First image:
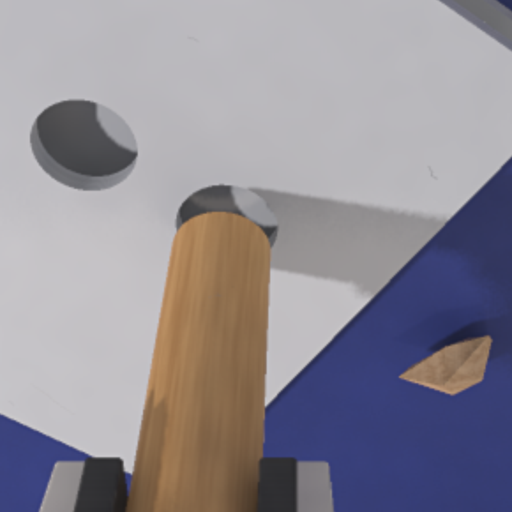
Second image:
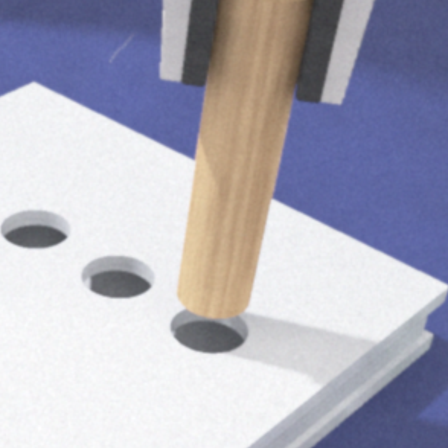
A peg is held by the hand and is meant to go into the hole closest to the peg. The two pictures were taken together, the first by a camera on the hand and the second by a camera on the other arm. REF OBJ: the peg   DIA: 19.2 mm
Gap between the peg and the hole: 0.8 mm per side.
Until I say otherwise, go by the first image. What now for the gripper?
Swing the peg's back end 2° left, pivoting on its leading end. Shift the peg 1.2 mm to the far side. Then slide it straight in.
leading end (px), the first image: (221, 252)
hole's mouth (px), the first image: (226, 227)
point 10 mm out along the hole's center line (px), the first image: (221, 257)
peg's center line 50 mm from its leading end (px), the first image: (199, 454)
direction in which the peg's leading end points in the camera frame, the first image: [0.00, -0.57, 0.82]
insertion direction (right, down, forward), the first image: [0.04, -0.57, 0.82]
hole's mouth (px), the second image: (209, 328)
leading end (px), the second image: (213, 295)
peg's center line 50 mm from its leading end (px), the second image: (246, 110)
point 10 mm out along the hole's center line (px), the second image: (213, 297)
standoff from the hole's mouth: 9.8 mm
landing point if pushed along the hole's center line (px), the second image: (209, 325)
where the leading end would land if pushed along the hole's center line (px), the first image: (226, 222)
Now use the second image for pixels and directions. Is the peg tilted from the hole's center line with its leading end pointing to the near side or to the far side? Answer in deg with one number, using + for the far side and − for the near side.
0
